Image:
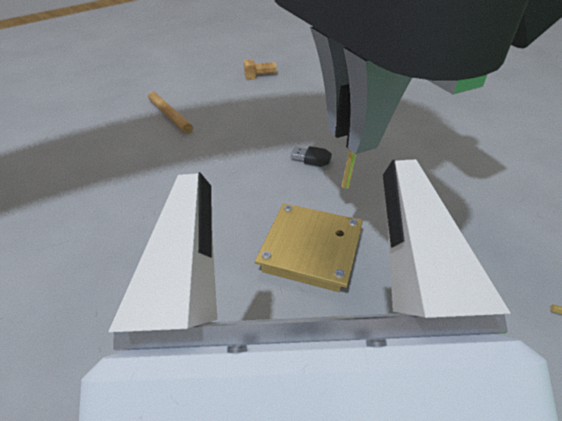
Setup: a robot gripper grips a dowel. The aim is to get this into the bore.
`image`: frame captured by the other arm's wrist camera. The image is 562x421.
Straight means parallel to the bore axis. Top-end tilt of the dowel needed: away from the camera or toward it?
The top end needs tilting 21° toward the camera.
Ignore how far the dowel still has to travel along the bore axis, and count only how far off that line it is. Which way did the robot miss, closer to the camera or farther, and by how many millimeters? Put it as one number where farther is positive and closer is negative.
+1.8 mm
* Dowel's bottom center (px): (345, 187)
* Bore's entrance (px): (339, 233)
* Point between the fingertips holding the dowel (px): (351, 140)
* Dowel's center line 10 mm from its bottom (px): (348, 170)
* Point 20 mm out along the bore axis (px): (343, 209)
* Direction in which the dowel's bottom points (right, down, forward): [-0.13, 0.91, 0.39]
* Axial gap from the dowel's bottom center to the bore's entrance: 35.8 mm
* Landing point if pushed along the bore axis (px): (338, 231)
